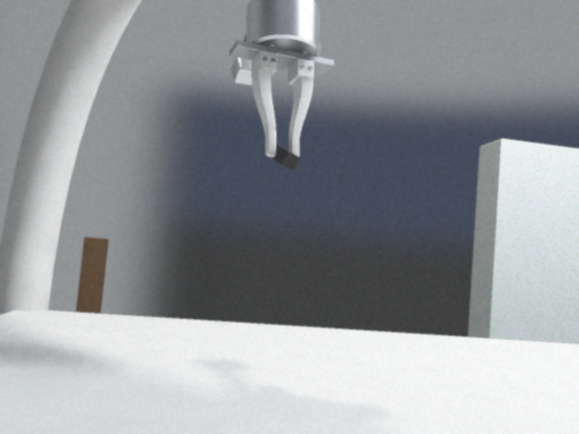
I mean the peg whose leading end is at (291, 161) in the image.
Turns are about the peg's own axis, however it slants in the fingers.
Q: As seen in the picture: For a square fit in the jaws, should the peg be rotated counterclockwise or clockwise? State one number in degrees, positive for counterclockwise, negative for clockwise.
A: 18

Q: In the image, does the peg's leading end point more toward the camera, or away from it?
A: toward

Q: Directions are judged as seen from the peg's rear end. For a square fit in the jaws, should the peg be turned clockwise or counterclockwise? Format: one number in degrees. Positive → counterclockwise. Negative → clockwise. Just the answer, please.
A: -18

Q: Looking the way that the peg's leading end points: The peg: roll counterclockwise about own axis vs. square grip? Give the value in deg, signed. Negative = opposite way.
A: 18

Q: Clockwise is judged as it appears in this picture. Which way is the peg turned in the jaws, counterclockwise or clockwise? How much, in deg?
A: 18 degrees clockwise
